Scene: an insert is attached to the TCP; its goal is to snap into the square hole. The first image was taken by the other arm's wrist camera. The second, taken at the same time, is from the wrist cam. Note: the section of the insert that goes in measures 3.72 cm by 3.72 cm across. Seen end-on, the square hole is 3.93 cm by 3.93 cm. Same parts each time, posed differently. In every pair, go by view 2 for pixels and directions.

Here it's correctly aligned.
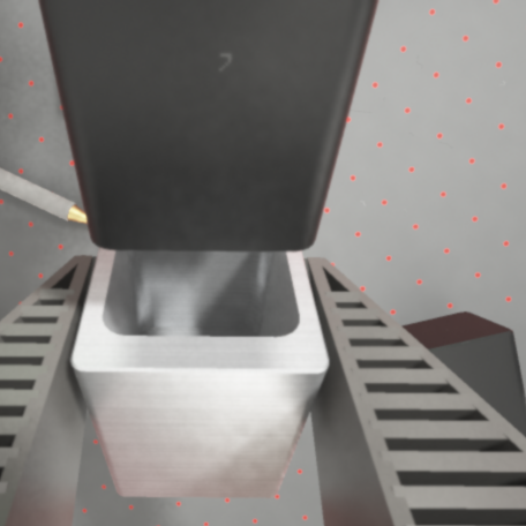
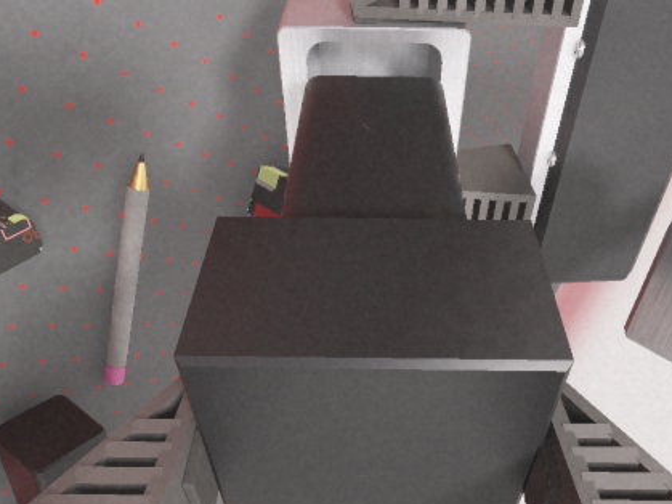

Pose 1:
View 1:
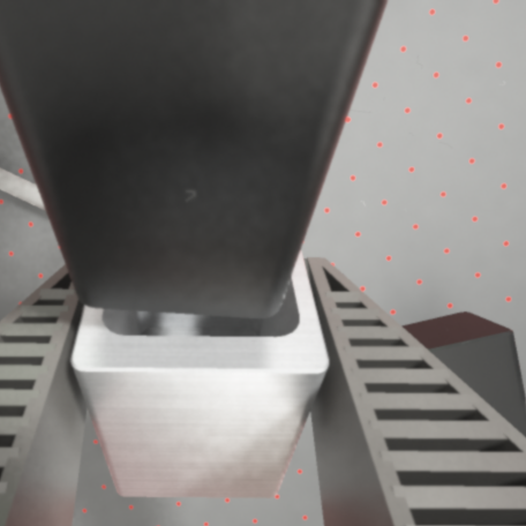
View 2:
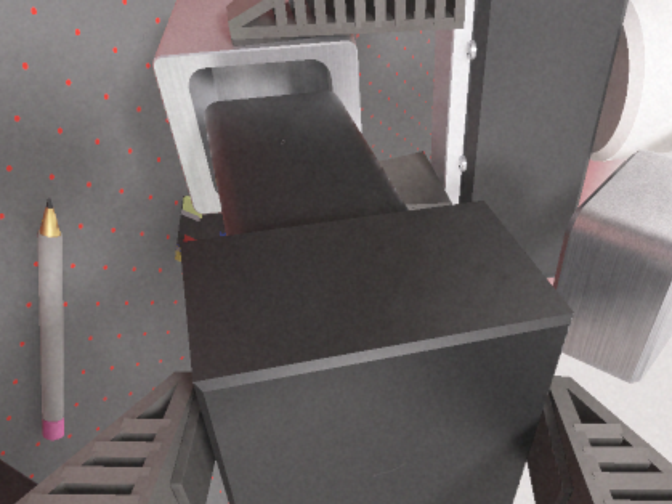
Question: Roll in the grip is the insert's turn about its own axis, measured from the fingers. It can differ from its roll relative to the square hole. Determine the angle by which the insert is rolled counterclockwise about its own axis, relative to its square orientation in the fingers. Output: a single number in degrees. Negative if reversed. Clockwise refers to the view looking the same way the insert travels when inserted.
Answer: 0
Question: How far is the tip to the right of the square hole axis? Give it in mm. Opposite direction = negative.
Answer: 3.0
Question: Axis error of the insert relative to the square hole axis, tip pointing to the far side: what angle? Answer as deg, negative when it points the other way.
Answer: 3
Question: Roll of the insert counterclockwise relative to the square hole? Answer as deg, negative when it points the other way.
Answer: -3
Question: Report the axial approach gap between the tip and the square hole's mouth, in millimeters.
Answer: 10.1 mm

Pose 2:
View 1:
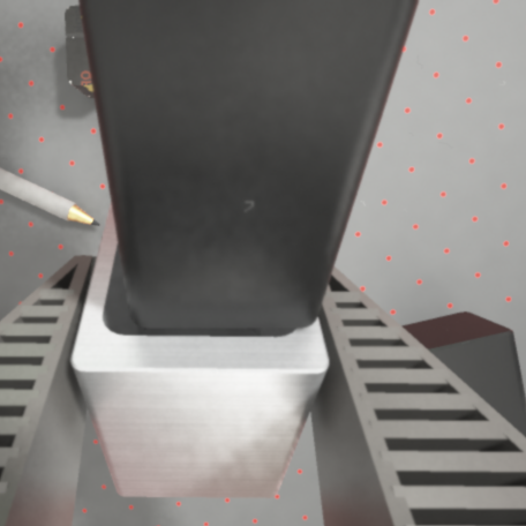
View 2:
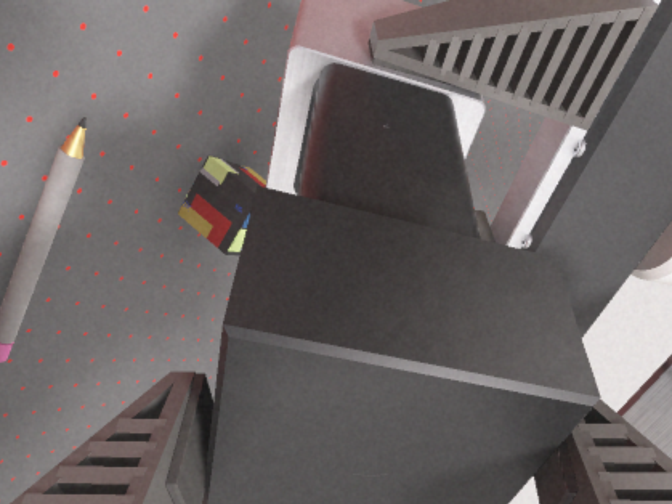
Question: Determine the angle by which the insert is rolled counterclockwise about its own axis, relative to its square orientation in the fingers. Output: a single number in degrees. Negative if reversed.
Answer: -15
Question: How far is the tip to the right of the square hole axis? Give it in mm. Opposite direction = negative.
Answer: 1.2
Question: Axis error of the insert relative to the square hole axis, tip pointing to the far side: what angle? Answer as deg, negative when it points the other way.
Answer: 0
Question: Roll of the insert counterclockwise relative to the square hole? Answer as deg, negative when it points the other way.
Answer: 1
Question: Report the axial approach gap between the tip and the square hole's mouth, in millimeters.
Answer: 0.1 mm

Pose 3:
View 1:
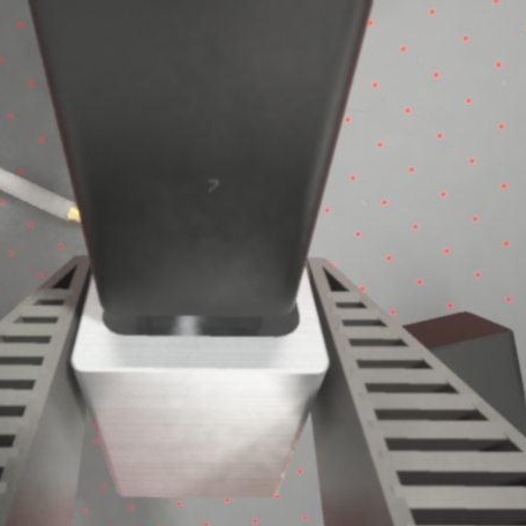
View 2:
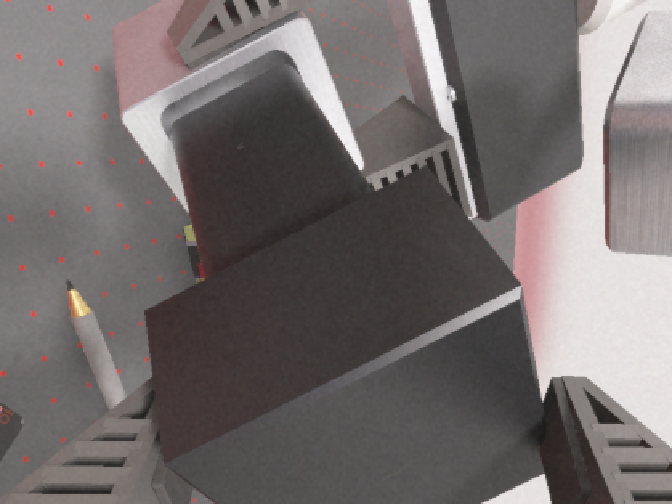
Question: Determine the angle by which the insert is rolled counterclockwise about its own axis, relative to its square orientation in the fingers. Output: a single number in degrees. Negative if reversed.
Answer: 20
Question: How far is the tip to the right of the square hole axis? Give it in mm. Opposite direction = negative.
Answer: 0.4
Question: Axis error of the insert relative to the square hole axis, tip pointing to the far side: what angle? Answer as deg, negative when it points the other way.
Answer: 0
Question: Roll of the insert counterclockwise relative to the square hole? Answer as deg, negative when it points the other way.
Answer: 0
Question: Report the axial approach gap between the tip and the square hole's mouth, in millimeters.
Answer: 4.2 mm

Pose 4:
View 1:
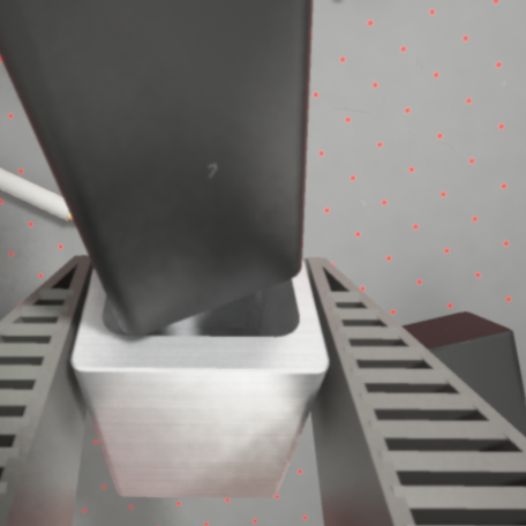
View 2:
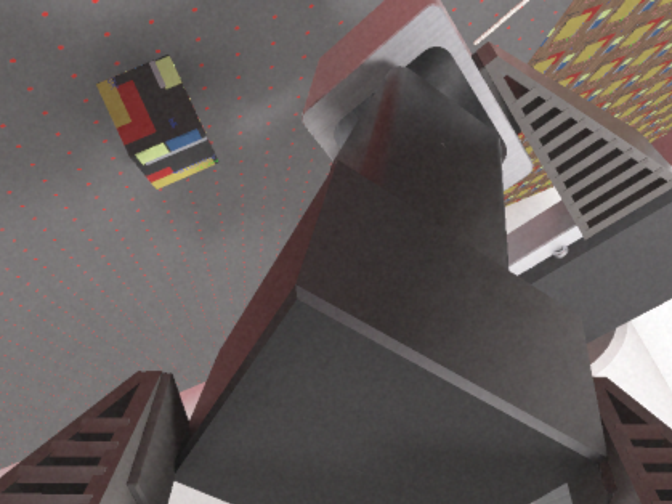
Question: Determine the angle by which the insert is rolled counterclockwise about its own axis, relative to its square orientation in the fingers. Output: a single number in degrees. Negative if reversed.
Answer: -31
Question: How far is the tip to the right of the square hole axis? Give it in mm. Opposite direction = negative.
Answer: -2.5
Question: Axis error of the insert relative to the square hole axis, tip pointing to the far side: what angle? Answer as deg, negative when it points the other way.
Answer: -5
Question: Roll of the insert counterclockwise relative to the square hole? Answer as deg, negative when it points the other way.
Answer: 20
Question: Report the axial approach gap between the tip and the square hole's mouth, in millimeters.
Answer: 4.3 mm
